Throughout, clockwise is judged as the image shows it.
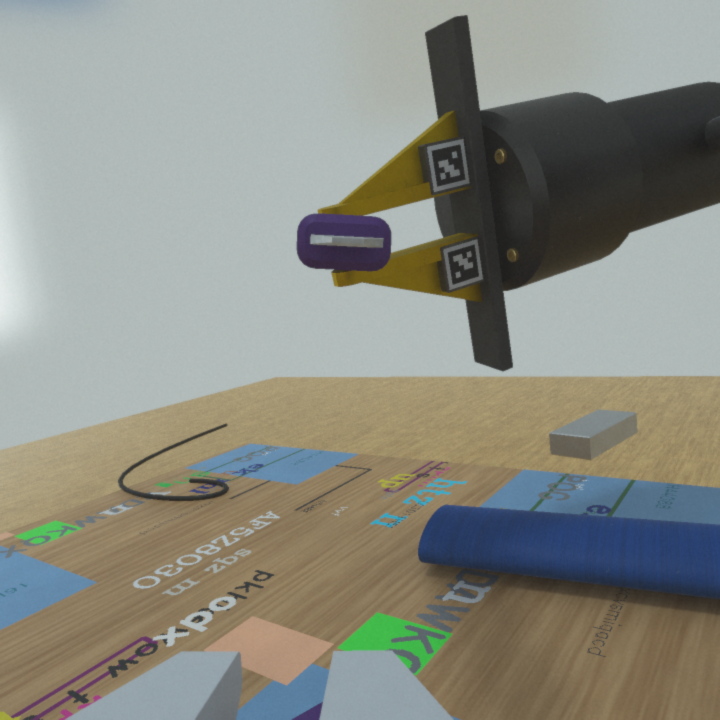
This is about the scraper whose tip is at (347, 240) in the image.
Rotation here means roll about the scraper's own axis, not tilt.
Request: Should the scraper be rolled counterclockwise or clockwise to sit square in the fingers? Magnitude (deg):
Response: 14.8° counterclockwise
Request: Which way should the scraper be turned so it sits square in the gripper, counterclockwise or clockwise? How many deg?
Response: 14.8° counterclockwise
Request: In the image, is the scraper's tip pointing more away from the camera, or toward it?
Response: toward
